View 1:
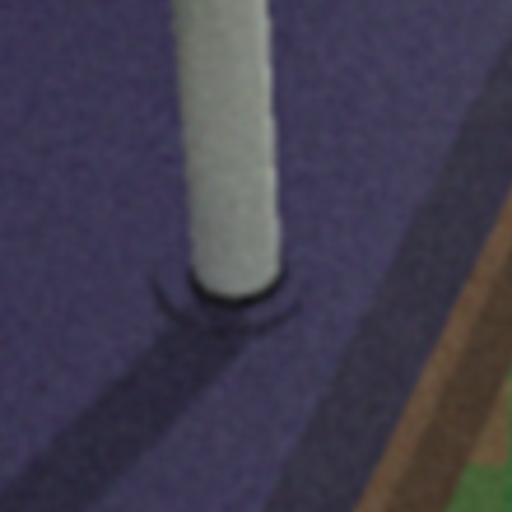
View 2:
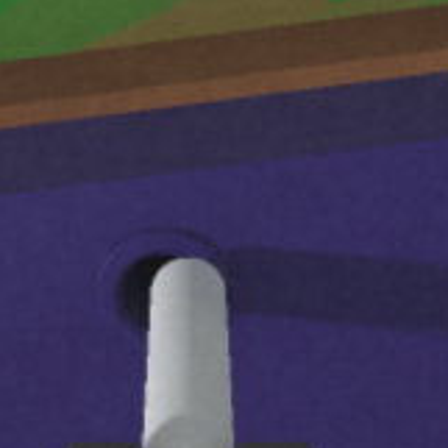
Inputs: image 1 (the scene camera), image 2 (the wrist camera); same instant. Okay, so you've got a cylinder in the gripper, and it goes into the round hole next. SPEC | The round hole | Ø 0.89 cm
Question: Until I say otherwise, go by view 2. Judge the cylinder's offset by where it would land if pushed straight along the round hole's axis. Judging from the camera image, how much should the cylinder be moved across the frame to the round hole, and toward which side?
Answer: 2.7 mm toward the left

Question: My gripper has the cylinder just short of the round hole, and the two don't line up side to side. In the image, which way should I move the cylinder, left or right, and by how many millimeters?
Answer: Left, 2.7 mm

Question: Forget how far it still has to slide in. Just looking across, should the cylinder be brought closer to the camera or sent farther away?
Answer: farther away

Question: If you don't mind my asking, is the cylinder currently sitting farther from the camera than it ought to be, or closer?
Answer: closer
